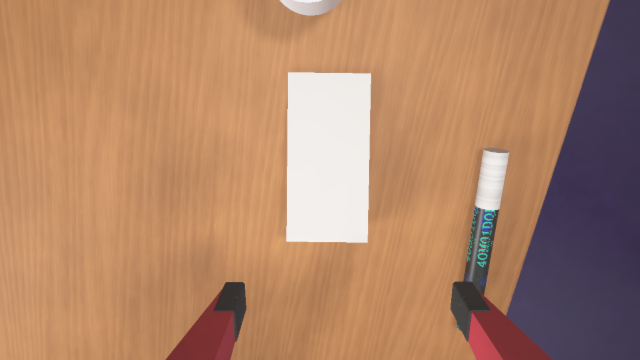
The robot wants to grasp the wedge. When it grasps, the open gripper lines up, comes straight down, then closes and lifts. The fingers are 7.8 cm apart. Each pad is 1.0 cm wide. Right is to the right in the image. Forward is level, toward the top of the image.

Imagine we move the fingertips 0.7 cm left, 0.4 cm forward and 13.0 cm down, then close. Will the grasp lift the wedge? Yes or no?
Yes

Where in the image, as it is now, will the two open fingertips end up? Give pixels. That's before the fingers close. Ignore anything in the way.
[268, 183] and [383, 182]

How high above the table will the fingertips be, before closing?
1.2 cm

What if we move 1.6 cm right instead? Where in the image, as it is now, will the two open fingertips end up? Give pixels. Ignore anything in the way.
[288, 296] and [493, 295]

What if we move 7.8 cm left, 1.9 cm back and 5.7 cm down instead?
[118, 267] and [266, 266]

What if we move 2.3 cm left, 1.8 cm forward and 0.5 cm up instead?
[176, 261] and [395, 260]

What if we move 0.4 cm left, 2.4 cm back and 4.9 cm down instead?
[257, 282] and [410, 282]
